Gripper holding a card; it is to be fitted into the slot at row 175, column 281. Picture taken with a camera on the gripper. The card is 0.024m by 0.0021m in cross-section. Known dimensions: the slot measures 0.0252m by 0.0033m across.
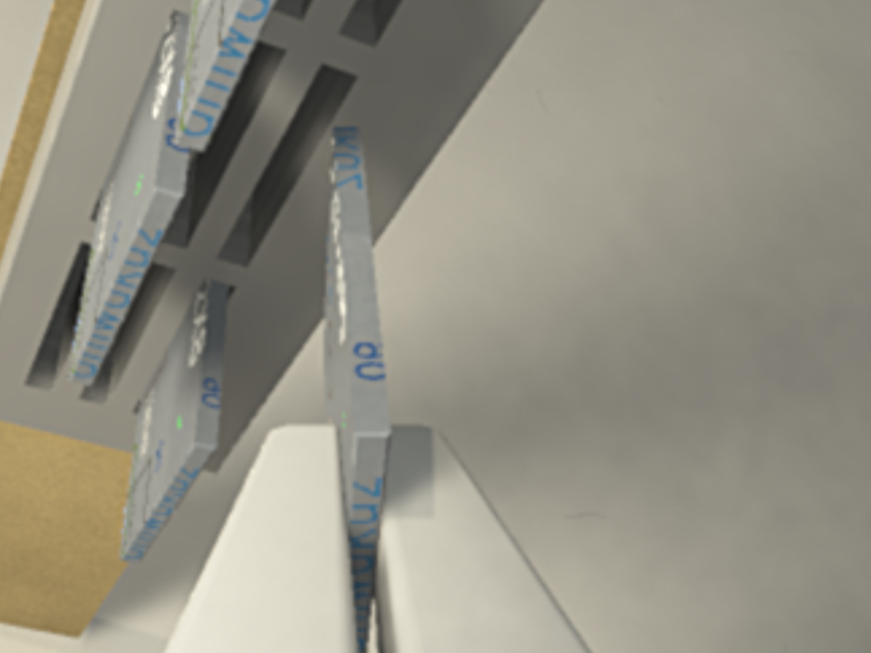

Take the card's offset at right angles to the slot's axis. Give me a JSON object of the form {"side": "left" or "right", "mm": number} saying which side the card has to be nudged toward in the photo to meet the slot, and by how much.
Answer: {"side": "left", "mm": 5.2}
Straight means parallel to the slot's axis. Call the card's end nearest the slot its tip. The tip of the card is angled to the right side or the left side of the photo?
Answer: It is angled to the left side.
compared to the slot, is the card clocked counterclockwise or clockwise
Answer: counterclockwise
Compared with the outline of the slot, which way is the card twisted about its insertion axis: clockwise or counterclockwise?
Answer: It's twisted counterclockwise.
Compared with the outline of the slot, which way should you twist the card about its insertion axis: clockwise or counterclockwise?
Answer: Twist it clockwise.
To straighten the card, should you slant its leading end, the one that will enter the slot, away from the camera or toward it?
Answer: toward
